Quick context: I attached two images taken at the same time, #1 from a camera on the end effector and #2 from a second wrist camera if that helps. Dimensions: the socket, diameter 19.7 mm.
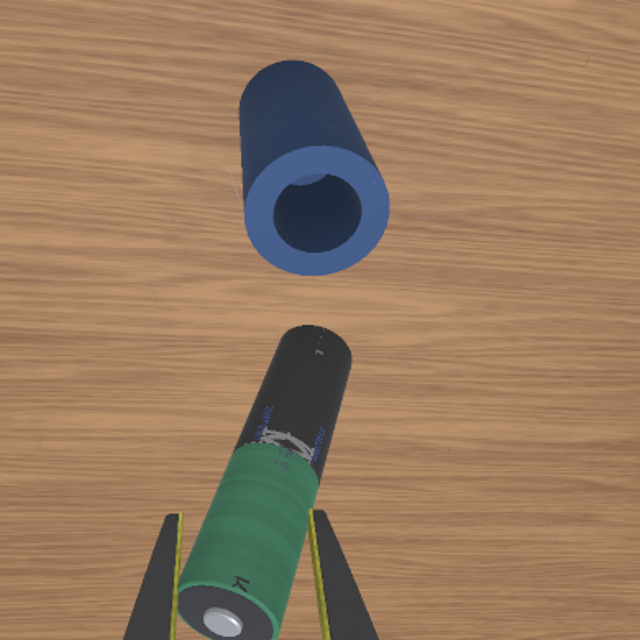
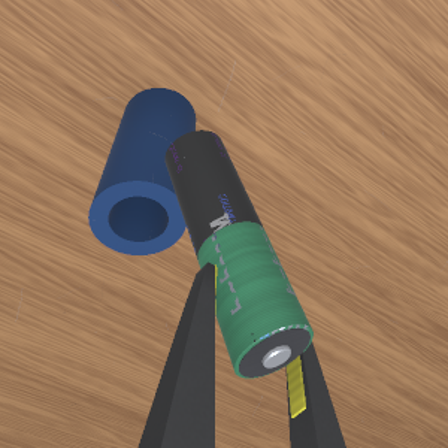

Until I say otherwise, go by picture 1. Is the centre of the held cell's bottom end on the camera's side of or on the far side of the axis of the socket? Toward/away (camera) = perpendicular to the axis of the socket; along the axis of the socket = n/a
far side
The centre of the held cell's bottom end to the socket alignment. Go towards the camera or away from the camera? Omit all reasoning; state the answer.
towards
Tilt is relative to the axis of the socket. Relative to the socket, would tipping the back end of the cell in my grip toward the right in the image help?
Yes
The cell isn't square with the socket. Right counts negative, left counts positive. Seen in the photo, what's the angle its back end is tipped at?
20°
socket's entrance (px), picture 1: (317, 214)
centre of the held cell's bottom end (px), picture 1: (315, 353)
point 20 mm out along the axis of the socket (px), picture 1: (330, 262)
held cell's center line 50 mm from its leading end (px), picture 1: (252, 535)
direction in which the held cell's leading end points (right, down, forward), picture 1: [0.25, -0.52, 0.82]
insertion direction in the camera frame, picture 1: [-0.09, -0.51, 0.86]
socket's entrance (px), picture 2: (138, 219)
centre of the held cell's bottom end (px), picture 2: (194, 152)
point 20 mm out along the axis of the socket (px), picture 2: (128, 265)
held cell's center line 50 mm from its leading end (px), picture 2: (251, 292)
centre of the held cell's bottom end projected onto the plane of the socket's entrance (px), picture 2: (195, 144)
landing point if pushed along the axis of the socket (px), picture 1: (313, 341)
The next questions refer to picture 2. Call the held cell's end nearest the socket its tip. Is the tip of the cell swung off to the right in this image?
No.
